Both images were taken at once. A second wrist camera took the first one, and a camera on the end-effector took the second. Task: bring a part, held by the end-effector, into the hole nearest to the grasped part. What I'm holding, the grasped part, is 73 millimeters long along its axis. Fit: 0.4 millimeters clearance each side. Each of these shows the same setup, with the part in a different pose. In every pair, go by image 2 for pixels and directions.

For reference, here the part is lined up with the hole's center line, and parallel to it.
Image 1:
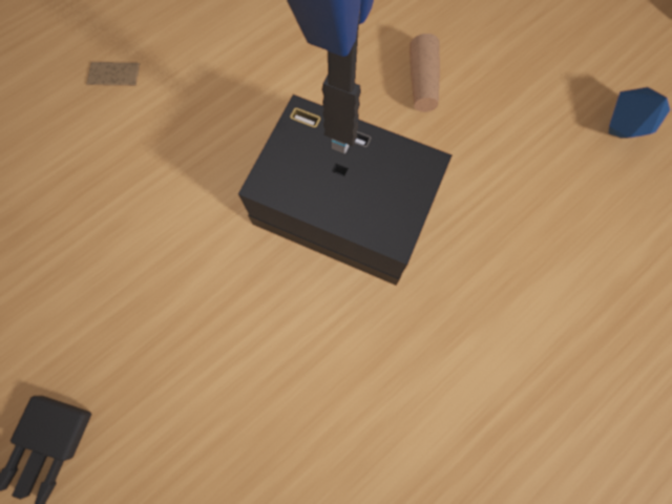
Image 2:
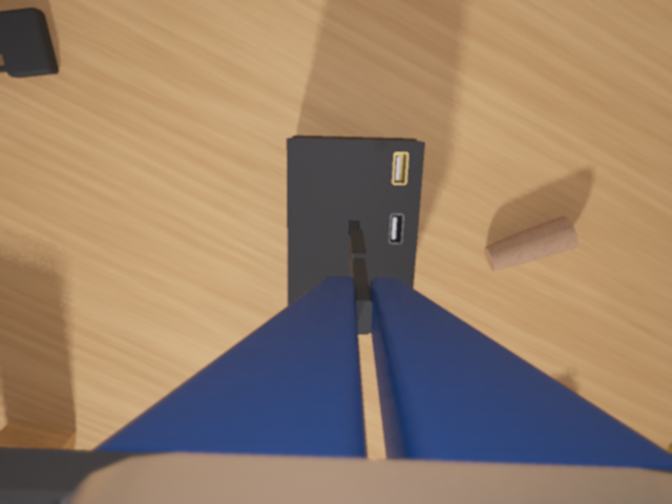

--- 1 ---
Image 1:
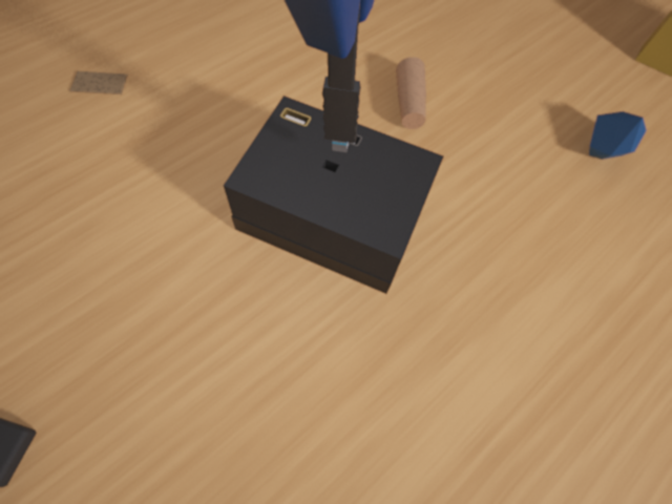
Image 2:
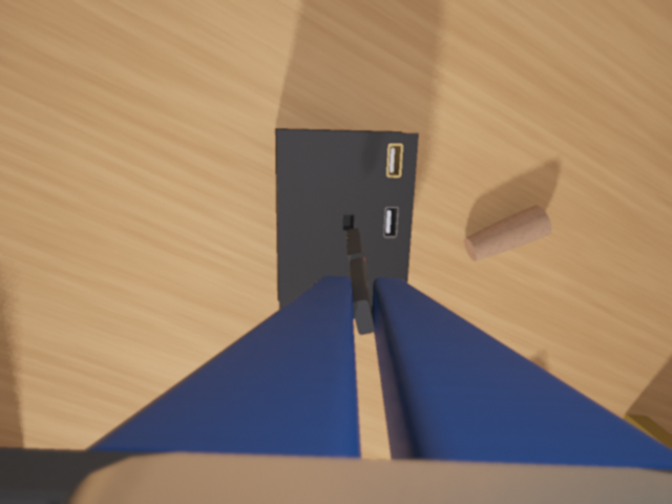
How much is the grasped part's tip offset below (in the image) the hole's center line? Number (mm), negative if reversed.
3.6
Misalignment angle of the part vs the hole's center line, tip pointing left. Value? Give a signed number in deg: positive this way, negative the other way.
-9
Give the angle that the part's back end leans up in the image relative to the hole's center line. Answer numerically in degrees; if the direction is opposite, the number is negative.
0
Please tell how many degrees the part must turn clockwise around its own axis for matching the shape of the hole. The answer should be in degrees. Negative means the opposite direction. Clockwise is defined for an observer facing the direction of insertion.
14
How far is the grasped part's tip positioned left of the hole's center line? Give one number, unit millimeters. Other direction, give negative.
-0.1
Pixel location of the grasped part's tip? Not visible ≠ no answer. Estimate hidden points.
(355, 239)
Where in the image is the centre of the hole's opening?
(348, 222)
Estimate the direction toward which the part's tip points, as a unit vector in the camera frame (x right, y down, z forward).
[0.02, -0.28, 0.96]

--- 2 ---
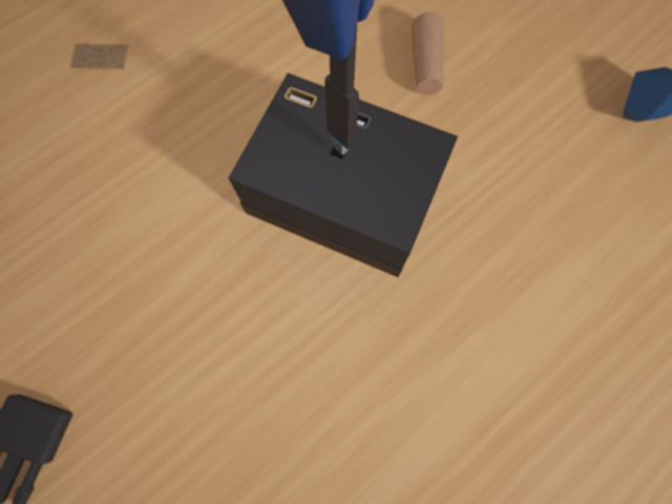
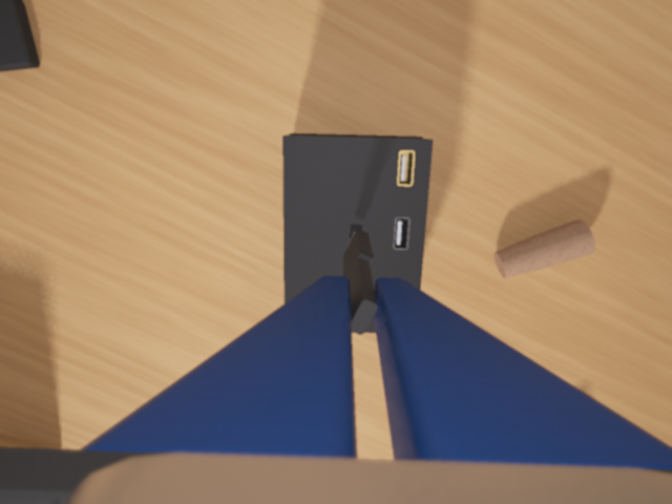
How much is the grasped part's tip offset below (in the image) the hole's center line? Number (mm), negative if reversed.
1.7
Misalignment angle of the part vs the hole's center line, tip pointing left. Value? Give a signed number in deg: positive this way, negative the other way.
0
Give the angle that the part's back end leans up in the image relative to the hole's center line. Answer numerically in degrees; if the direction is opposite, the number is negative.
0
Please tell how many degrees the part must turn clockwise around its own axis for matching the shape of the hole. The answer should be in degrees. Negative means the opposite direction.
-24
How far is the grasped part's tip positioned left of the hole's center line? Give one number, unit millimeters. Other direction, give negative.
0.4
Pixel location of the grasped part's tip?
(355, 239)
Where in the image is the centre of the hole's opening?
(355, 232)
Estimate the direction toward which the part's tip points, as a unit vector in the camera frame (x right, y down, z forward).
[0.02, -0.27, 0.96]

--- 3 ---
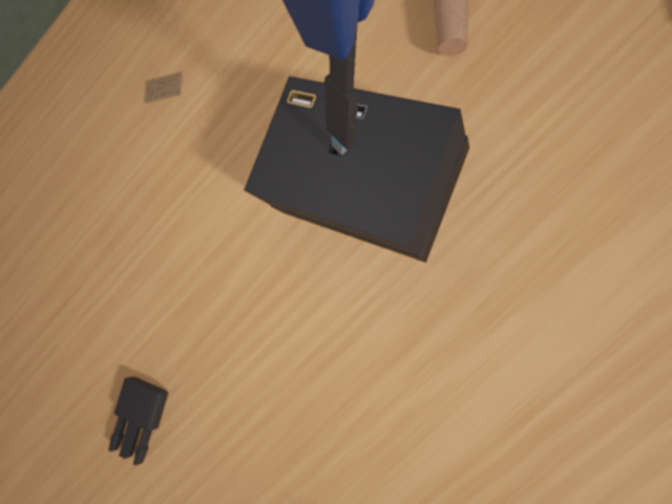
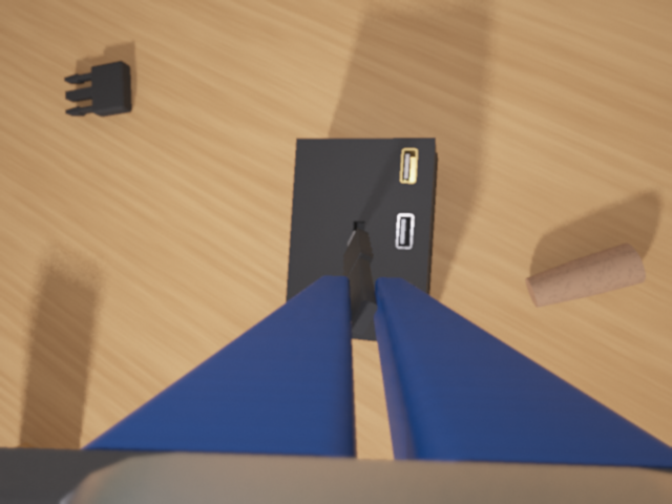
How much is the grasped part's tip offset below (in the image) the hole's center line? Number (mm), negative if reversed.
4.3
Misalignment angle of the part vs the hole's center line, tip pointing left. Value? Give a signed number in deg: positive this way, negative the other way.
12
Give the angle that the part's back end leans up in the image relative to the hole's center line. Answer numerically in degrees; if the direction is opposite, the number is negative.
-18
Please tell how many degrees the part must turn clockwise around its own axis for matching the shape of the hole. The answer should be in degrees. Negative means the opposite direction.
-24
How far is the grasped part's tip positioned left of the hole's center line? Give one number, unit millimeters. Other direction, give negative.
0.5
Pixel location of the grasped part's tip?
(355, 239)
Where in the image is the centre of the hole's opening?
(358, 229)
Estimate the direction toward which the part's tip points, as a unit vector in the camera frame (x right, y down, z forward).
[0.02, -0.28, 0.96]

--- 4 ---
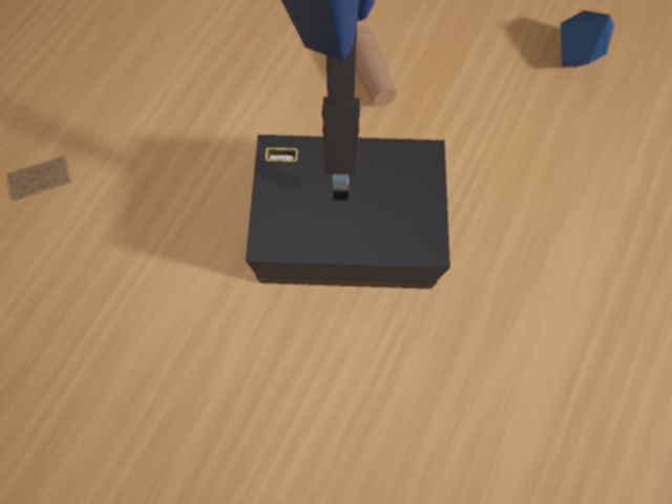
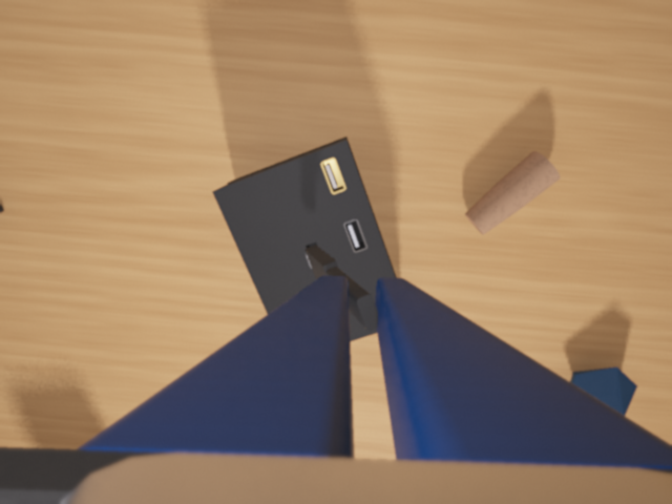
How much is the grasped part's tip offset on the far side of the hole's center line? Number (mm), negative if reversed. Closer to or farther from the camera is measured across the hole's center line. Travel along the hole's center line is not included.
0.0
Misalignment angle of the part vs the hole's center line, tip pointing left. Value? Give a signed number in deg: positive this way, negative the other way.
13
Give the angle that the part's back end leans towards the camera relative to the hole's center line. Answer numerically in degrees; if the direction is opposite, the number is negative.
10
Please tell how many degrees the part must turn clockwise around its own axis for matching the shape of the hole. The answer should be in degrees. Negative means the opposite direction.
-2
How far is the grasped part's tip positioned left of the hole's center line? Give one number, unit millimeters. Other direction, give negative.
0.0
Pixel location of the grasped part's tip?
(312, 258)
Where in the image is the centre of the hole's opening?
(313, 250)
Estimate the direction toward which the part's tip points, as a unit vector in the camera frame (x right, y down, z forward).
[-0.23, -0.16, 0.96]

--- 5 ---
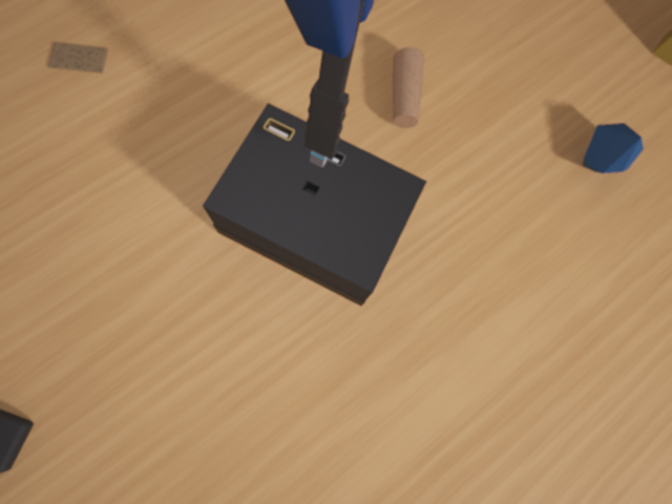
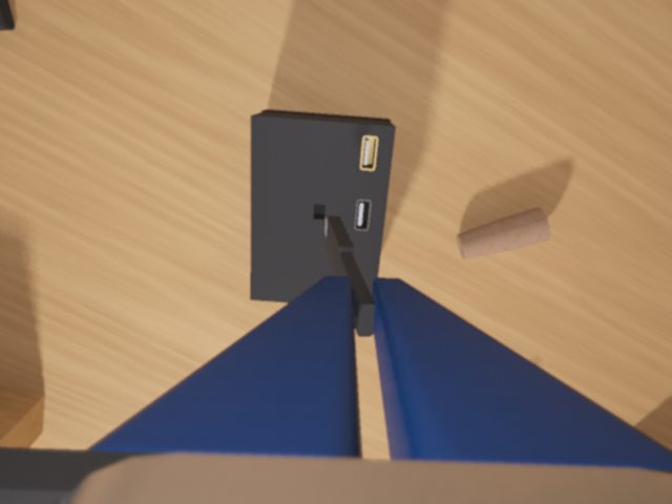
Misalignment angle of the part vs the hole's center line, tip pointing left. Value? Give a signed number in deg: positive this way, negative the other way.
9
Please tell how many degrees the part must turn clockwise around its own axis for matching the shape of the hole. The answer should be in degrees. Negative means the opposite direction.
0
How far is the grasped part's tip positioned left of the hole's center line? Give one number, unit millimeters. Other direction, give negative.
-5.2
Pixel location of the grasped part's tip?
(330, 225)
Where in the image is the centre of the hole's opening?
(319, 212)
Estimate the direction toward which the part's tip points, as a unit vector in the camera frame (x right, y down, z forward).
[-0.13, -0.36, 0.92]
